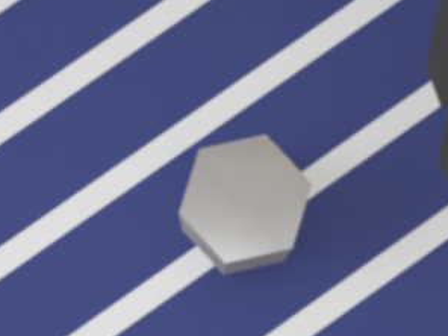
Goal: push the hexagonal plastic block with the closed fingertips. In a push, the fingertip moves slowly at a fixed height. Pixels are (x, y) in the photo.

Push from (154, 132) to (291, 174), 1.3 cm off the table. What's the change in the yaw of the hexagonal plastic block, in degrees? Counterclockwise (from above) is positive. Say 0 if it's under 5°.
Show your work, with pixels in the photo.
In the photo, it goes mostly right.
The center of mass is at (243, 208).
The push's line passes above the center of mass.
Pushing right, above the center of mass, turns it clockwise.
Answer: -53
